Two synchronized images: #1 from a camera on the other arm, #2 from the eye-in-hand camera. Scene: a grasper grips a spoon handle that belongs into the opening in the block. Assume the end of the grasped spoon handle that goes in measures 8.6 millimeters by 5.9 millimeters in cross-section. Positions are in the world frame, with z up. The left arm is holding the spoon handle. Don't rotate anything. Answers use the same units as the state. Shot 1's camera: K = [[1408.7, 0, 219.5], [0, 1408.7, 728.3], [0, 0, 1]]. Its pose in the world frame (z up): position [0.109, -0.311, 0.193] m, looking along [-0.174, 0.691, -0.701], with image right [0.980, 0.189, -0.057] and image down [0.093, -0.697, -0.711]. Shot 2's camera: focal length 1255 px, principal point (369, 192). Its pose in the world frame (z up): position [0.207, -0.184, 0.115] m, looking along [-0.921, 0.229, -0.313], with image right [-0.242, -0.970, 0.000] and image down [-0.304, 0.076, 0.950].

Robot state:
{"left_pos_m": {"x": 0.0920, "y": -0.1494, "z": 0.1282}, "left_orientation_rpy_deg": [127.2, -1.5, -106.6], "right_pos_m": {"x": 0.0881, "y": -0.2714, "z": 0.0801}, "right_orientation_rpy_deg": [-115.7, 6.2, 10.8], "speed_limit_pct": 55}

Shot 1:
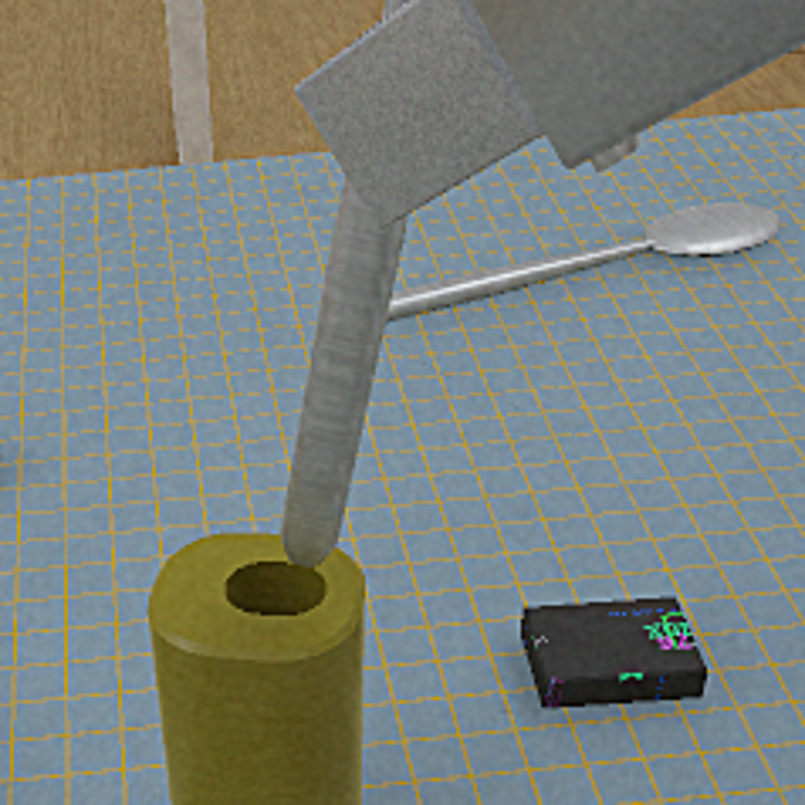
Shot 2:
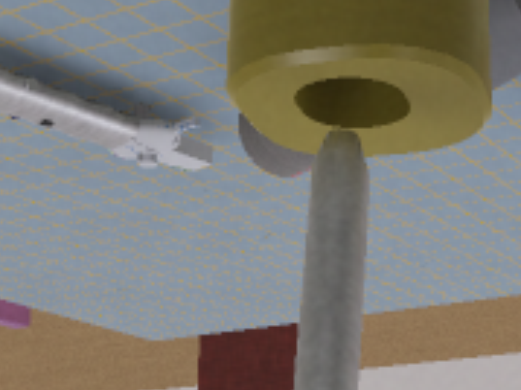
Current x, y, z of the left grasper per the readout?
{"x": 0.0920, "y": -0.1494, "z": 0.1282}

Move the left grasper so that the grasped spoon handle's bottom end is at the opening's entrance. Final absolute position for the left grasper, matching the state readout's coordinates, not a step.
{"x": 0.0876, "y": -0.1493, "z": 0.1221}
